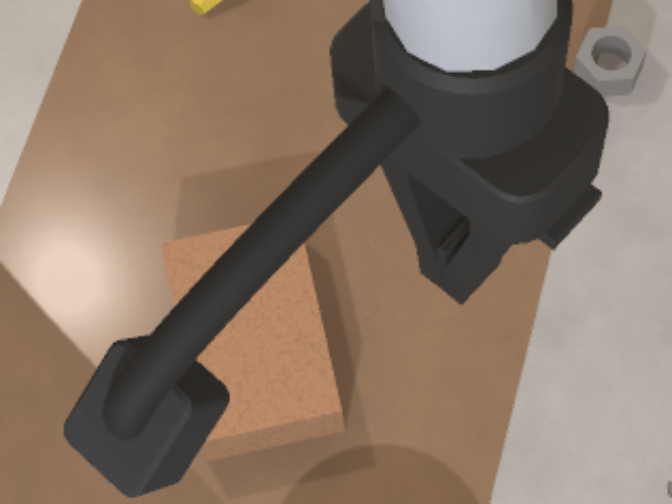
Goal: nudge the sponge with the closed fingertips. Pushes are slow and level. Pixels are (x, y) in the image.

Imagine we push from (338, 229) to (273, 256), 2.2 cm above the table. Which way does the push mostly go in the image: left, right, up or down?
left

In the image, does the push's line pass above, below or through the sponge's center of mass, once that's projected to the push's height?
Above it

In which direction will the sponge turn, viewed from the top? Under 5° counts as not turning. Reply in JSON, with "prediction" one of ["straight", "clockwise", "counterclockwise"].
{"prediction": "counterclockwise"}
